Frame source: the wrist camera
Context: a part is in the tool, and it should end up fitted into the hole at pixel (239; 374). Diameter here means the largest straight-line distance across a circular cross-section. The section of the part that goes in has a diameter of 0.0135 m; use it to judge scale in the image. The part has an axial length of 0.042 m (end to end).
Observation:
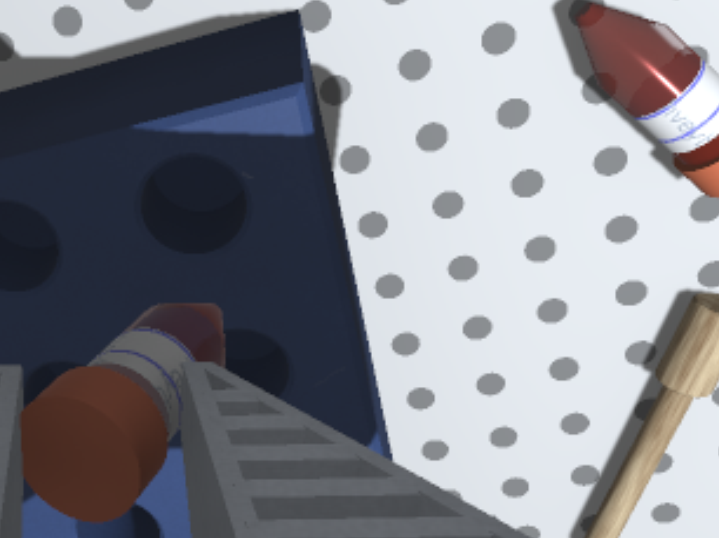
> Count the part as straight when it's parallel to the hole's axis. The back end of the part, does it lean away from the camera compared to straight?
No
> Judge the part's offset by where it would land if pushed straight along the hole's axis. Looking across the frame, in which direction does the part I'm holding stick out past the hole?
To the left.
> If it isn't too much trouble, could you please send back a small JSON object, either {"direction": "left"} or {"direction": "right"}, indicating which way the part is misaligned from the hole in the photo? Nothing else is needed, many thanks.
{"direction": "left"}
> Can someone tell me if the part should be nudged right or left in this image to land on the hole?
It should be nudged right.
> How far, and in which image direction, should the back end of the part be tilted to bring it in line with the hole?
18° to the right
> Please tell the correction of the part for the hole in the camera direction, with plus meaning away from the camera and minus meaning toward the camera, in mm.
+25 mm
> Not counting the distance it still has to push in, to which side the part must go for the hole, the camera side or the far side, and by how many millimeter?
To the far side, 25 mm.
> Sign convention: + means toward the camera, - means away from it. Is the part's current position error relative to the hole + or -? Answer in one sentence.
The error is +.
